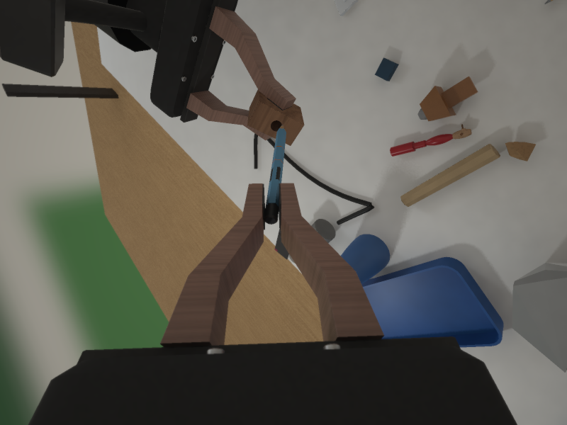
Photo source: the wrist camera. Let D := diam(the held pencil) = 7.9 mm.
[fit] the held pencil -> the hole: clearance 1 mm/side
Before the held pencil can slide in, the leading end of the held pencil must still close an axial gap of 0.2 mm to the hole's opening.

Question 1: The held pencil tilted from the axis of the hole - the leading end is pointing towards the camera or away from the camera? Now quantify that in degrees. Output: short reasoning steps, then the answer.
Leading end at (282, 125)
50 mm back along its center line: (278, 159)
If it were straight, that would be at (285, 158)
The difference has a component of 0.6 px away from the camera
At about 1.18 px/mm, that's 0.6 / 1.18 = 0.5 mm
Its rear end leans asin(0.5 / 50) = 1° that way, so its leading end points towards the camera
=> towards, 1°
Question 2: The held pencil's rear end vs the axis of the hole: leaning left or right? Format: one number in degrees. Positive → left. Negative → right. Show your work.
Leading end at (282, 125)
50 mm back along its center line: (278, 159)
If it were straight, that would be at (285, 158)
The difference has a component of 7.3 px left
At about 1.4 px/mm, that's 7.3 / 1.4 = 5.2 mm
Its rear end leans asin(5.2 / 50) = 6° that way, so its leading end points right
=> 6
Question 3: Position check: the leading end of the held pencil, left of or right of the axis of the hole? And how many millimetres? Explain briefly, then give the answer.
Leading end at (282, 125), hole at (276, 126)
Gap along the axis ≈ 0.2 mm
Pushed straight in, it lands at (282, 124)
Its miss has a component of 6.1 px right
Scale that way ≈ 1.17 px/mm
Offset = 6.1 / 1.17 = 5.2 mm
=> right, 5.2 mm
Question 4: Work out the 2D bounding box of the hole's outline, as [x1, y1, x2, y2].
[270, 120, 282, 131]
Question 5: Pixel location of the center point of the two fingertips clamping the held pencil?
(271, 197)
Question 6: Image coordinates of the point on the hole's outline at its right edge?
(282, 125)
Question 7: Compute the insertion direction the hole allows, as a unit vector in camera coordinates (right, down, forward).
[-0.04, -0.71, 0.70]
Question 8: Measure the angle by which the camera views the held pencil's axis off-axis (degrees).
28°
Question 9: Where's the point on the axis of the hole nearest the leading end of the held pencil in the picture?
(276, 126)
